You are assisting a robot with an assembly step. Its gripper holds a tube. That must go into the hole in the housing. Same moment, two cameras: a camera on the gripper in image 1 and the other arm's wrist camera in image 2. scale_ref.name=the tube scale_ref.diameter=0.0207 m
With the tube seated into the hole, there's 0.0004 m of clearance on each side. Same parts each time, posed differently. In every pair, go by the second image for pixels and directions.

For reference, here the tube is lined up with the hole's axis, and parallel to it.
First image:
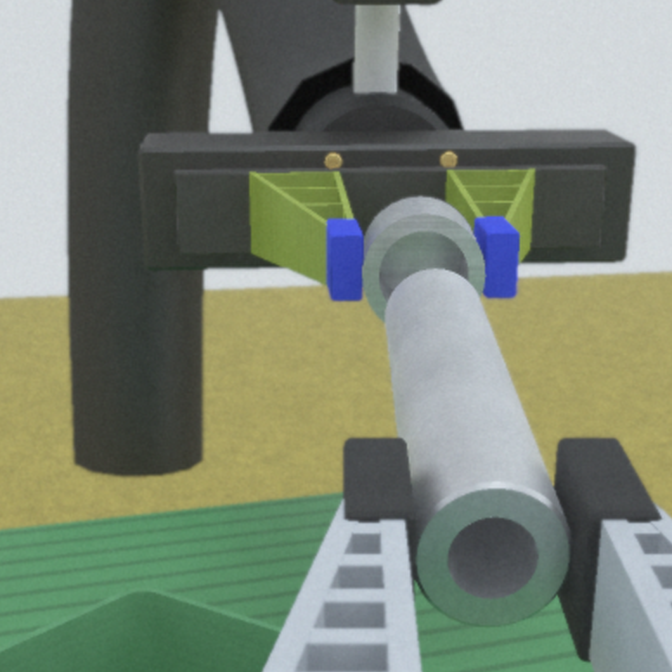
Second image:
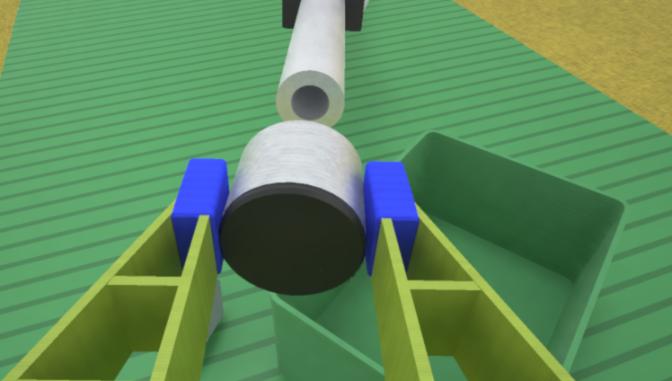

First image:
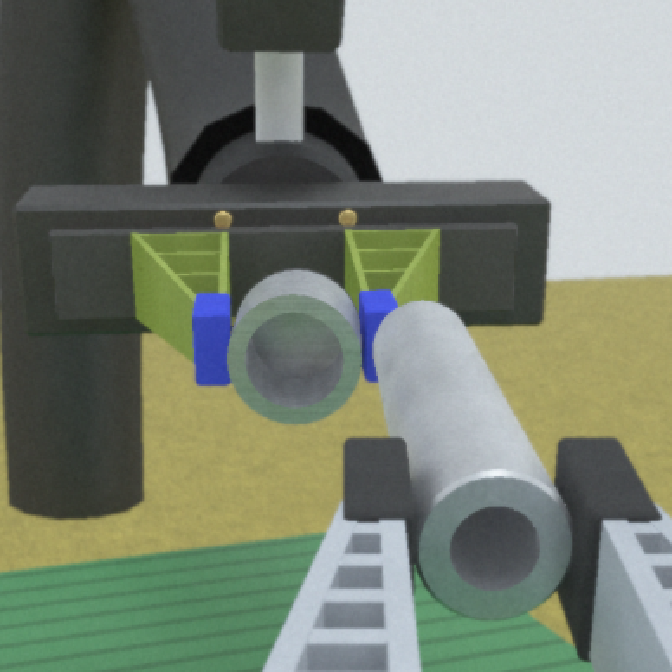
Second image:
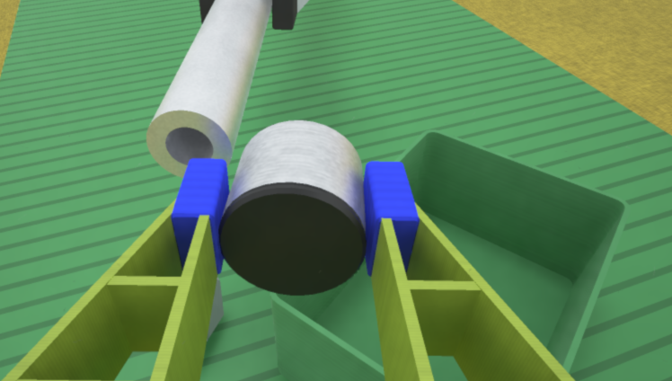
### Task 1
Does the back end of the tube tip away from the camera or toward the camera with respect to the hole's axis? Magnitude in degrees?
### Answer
Toward, 3°
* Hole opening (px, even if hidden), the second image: (300, 175)

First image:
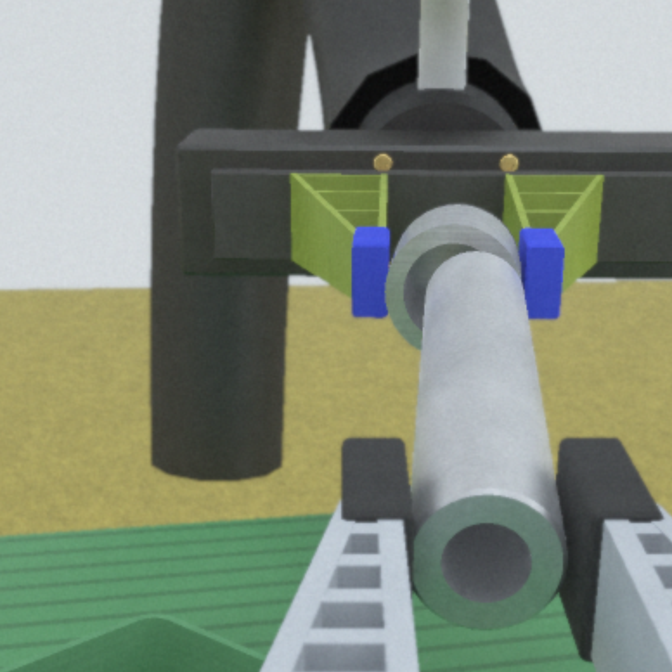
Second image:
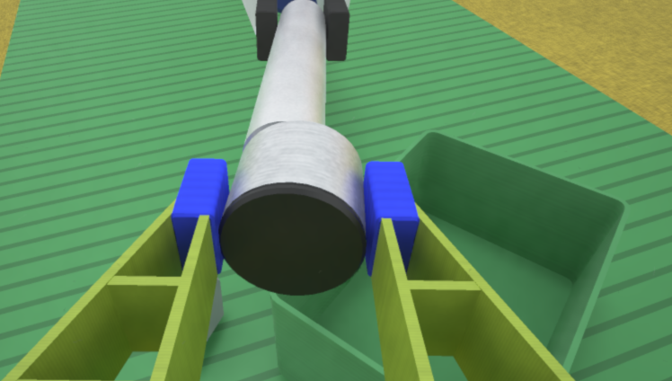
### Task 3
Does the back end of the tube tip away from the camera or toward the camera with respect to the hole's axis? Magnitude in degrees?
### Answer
Away, 2°
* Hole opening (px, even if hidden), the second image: (300, 175)

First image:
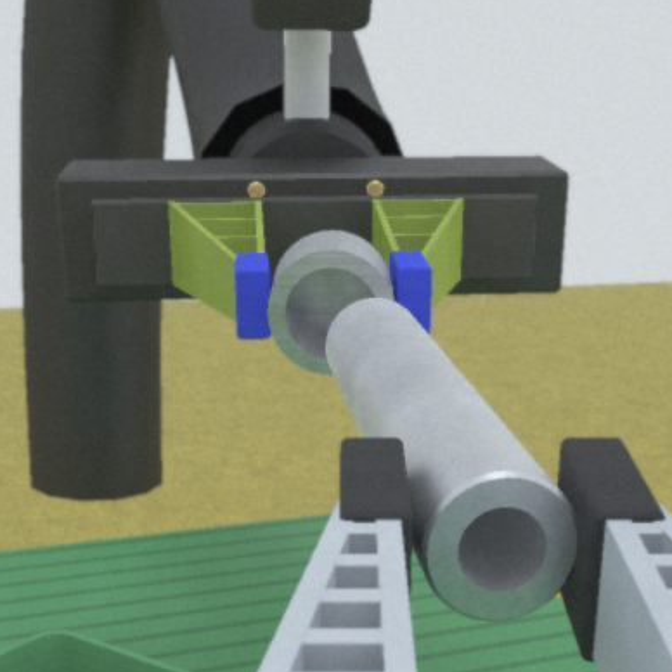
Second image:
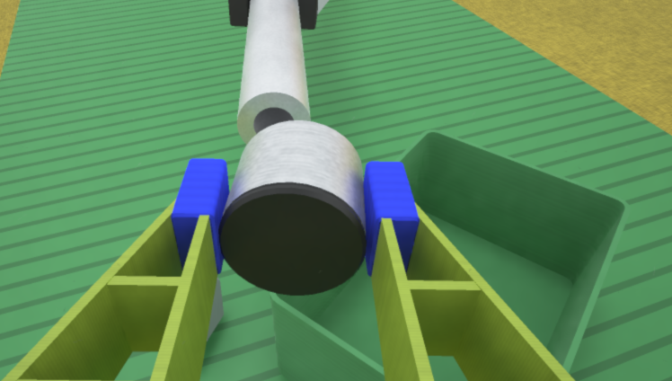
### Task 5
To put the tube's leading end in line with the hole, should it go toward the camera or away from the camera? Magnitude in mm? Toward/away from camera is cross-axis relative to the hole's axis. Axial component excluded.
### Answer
Toward, 2.2 mm
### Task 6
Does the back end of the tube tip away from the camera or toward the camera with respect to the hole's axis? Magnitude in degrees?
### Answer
Toward, 2°
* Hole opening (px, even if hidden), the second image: (300, 175)
